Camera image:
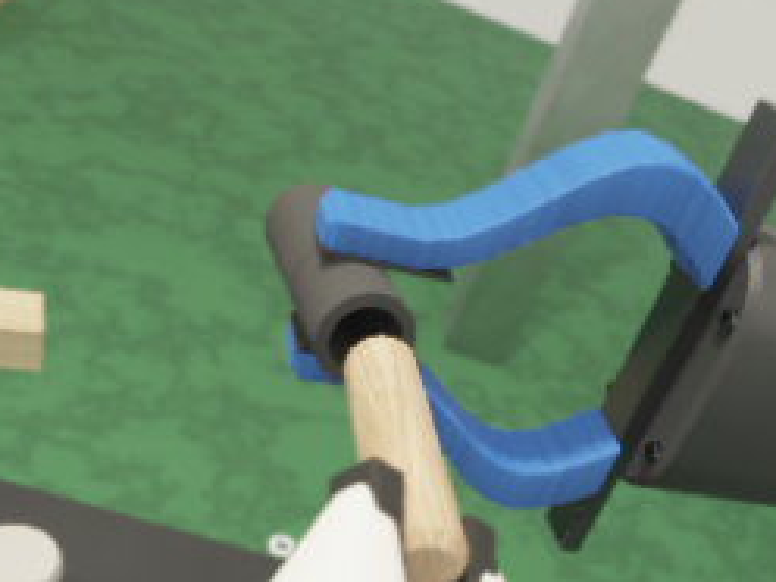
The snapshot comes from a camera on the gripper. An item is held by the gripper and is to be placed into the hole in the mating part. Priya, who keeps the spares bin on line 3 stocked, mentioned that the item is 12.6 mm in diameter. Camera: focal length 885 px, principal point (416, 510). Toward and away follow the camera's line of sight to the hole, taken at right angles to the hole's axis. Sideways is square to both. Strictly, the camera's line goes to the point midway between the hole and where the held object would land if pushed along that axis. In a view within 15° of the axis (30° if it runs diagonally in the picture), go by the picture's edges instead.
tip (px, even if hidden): (379, 363)
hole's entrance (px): (366, 341)
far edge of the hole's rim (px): (380, 368)
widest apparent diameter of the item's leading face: 50 px
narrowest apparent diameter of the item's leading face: 43 px
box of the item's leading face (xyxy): [354, 341, 403, 384]
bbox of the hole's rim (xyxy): [328, 306, 402, 373]
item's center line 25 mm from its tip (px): (397, 448)
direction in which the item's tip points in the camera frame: [-0.15, -0.65, 0.74]
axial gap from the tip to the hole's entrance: 8.0 mm
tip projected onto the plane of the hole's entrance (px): (367, 339)
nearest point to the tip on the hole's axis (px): (378, 364)
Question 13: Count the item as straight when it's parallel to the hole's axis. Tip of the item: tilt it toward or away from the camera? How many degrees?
Toward, 5°
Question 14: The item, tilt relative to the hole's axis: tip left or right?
right
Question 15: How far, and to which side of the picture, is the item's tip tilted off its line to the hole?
8° to the right
